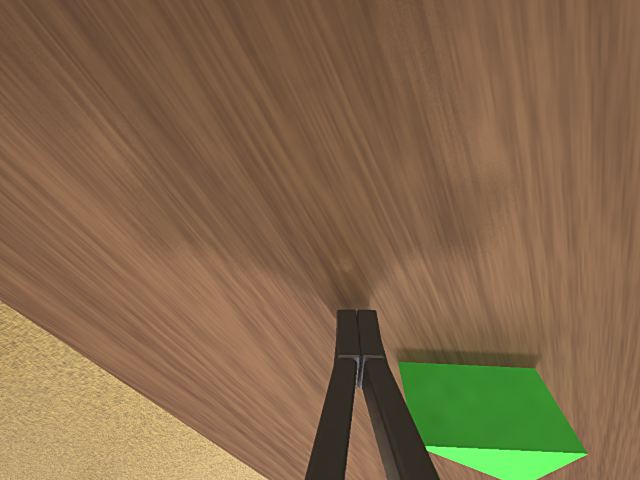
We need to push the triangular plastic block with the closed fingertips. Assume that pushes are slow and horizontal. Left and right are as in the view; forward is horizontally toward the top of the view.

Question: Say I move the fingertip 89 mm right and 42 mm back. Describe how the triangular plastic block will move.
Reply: It slides, and turns clockwise by about 15° (seen from above).

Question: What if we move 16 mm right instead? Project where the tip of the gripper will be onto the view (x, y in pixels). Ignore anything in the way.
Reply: [398, 326]
